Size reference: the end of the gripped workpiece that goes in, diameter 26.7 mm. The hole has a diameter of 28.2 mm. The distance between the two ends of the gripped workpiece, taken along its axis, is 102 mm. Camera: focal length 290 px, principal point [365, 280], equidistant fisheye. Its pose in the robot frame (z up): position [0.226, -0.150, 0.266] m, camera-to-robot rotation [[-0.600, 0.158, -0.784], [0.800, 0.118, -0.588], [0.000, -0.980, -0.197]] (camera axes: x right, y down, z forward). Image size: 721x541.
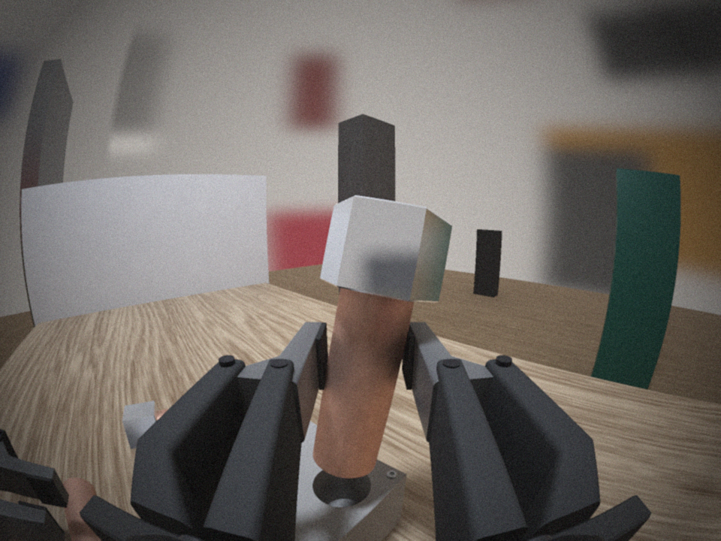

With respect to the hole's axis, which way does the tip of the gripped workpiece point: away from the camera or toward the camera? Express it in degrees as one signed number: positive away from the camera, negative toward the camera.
-7
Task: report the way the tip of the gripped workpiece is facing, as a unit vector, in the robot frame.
[0.23, -0.06, -0.97]
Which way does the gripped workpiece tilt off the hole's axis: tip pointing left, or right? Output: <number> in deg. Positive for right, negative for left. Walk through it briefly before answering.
Tip at [343, 461]
50 mm back along its center line: [365, 354]
If it were straight, that would be at [338, 360]
The difference has a component of 28.4 px right
At about 2.82 px/mm, that's 28.4 / 2.82 = 10.1 mm
Its back end leans asin(10.1 / 50) = 12° that way, so its tip points left
Final answer: -12
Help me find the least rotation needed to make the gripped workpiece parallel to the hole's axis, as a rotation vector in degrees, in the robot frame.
[3, 13, 0]
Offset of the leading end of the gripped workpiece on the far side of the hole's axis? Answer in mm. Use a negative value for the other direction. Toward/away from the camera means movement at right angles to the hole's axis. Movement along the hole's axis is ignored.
-4.3
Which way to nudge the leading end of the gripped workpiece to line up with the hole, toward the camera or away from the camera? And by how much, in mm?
away, 4.3 mm
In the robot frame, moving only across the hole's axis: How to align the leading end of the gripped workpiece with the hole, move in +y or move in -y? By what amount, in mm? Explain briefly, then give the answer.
Move right ≈ -1.6 mm, along [-0.69, 0.73, 0.00]
Move away from the camera ≈ 4.3 mm, along [-0.73, -0.69, 0.00]
y: -1.6 × 0.73 + 4.3 × -0.69 = -4.1 mm
Final answer: -y, 4.1 mm
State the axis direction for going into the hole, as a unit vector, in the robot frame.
[0.00, 0.00, -1.00]
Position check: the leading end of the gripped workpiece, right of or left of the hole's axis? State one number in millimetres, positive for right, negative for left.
1.6
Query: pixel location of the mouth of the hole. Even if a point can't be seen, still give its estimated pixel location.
[341, 484]
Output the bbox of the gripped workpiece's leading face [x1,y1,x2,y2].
[317, 446, 369, 478]
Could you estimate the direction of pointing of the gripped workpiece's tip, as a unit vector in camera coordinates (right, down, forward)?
[-0.19, 0.98, 0.05]
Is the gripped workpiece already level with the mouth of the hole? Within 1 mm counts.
no
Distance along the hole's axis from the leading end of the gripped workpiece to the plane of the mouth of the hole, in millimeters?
22.4 mm
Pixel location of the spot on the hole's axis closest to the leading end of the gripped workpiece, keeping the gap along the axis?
[339, 454]
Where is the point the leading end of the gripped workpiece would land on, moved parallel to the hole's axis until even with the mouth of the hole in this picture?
[345, 491]
